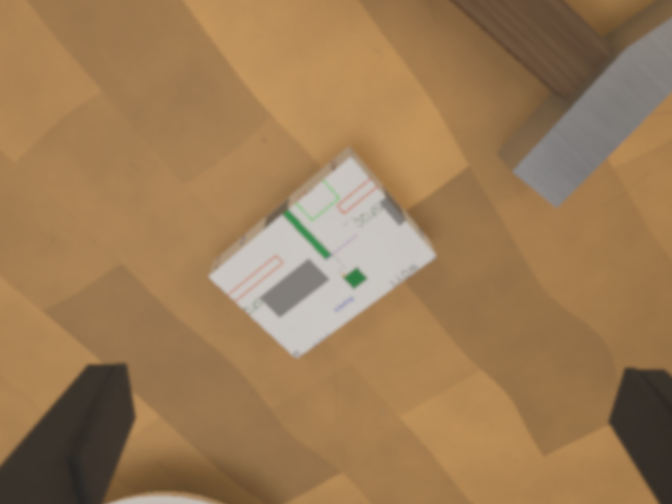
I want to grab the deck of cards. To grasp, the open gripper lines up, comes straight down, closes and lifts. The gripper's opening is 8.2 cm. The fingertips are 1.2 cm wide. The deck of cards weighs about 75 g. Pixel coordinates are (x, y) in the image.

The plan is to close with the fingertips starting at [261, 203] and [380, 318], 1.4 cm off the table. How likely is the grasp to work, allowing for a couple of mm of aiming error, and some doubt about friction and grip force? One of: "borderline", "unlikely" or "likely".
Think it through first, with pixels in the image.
Way in: clear.
The fingers overlap it by 0.3 cm from their tips.
Width at the pads: 6.1 cm
Once gripped, the pads press on it head-on.
Weight: about 75 g
Center of mass: [321, 258], 0.1 cm horizontally from the middle of where it's gripped
The pads can hold that.
Answer: likely
